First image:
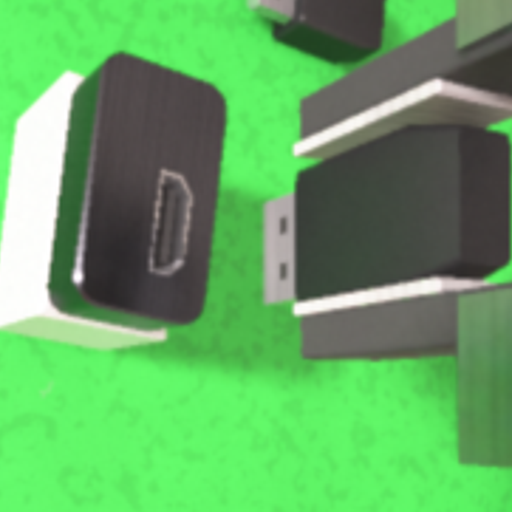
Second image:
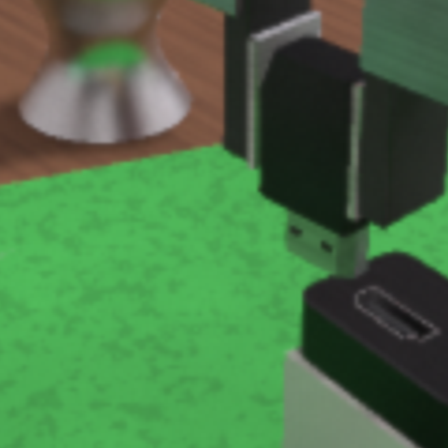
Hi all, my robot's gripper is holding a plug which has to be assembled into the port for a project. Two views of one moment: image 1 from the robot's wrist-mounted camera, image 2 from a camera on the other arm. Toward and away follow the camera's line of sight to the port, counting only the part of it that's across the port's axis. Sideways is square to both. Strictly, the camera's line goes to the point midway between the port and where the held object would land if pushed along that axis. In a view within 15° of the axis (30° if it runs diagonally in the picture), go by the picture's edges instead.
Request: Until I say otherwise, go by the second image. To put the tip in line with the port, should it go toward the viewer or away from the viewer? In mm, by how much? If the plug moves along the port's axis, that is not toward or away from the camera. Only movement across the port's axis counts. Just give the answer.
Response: 3.7 mm away
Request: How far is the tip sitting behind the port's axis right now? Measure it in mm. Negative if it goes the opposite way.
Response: -3.7
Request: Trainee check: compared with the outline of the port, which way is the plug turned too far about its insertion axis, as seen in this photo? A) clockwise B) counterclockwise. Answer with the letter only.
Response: B
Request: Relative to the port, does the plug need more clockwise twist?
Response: Yes.
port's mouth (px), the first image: x=171, y=224
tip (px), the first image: x=276, y=255
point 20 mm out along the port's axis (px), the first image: x=258, y=188
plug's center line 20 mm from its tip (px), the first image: x=390, y=223
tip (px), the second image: x=321, y=258
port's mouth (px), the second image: x=392, y=314
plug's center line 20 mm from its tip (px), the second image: x=325, y=136
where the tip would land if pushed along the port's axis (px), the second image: x=318, y=324
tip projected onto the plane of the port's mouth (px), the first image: x=226, y=269
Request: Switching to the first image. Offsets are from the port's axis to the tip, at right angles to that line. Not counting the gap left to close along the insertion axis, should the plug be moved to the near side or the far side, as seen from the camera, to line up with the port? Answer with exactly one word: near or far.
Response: near
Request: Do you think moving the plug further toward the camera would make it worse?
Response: No
